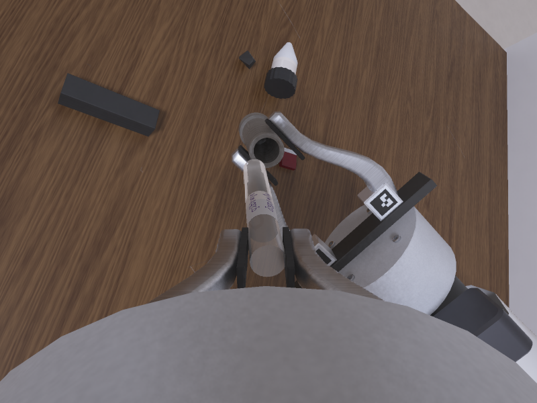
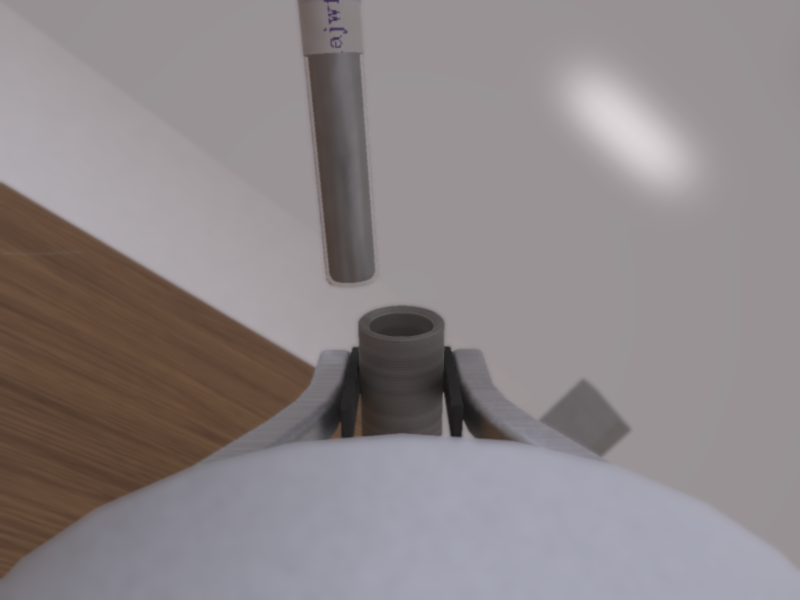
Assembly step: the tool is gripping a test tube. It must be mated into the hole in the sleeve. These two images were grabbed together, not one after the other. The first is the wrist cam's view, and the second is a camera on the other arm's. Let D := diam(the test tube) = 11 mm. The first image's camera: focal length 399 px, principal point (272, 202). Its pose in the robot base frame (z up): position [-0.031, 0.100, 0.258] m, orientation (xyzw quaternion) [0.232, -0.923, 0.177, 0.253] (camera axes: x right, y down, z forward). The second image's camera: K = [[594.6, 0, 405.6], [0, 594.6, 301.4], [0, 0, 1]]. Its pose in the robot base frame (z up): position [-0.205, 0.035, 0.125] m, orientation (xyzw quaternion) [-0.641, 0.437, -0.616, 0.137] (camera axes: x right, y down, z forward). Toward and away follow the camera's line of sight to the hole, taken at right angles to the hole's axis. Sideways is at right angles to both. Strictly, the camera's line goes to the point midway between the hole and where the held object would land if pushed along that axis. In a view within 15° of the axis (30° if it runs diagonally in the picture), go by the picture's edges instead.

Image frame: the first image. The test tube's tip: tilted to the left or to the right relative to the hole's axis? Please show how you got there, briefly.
Tip at (254, 169)
50 mm back along its center line: (260, 211)
If it were straight, that would be at (269, 210)
The difference has a component of 8.1 px to the left
At about 2.62 px/mm, that's 8.1 / 2.62 = 3.1 mm
Its back end leans asin(3.1 / 50) = 4° that way, so its tip points to the right
Answer: Right

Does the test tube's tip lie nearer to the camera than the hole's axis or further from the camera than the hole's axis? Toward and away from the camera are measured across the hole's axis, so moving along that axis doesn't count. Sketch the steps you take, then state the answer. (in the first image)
The first image: tip at (254, 169), hole at (266, 151)
The second image: tip at (353, 280), hole at (401, 320)
Let g be the gap along the axis, d the offset away from the first image's camera, and s the offset to the right in the first image
s ≈ -9.4 mm
In the first image it looks 4.9 mm out along the axis: 0.31 g + 0.95 d + 0.07 s = 4.9
In the second image it looks 8.3 mm out along the axis: 0.92 g - 0.37 d - 0.15 s = 8.3
Solving: g = 8.7 mm, d = 3.0 mm
Answer: Further
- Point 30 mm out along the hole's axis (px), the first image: (276, 169)
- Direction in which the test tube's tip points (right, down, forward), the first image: [-0.09, -0.40, 0.91]
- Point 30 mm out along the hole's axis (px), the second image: (400, 176)
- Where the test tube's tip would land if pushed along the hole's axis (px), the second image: (354, 319)
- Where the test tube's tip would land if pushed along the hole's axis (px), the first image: (252, 163)

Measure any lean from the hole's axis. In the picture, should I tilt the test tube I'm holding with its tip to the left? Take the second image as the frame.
Yes

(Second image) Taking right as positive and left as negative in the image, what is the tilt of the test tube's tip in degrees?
3°

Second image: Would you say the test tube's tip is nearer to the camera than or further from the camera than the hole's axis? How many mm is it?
1.1 mm further

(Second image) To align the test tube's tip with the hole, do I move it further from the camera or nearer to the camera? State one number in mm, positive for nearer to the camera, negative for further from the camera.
1.1
